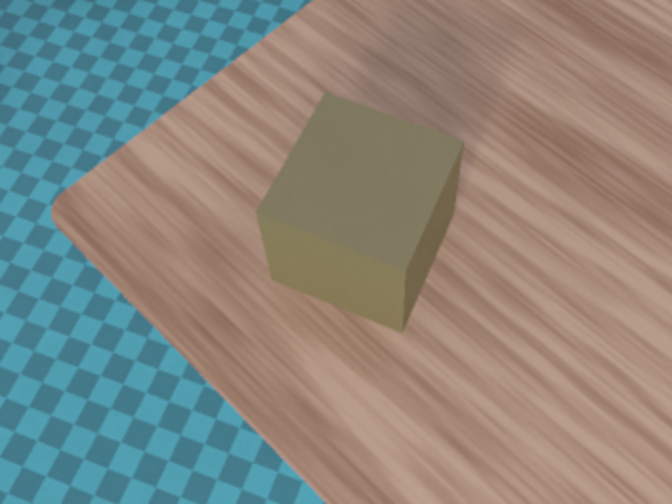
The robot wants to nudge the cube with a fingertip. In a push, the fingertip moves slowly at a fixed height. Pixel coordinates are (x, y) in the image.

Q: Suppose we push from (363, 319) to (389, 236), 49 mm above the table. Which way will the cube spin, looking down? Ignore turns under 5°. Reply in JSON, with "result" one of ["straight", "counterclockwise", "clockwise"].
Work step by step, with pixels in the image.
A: In the image, it goes mostly up.
The center of mass is at (363, 213). Projected to the push's height, it's at (363, 191).
The push's line passes right of the center of mass.
Pushing up, right of the center of mass, turns it counterclockwise.
Answer: {"result": "counterclockwise"}
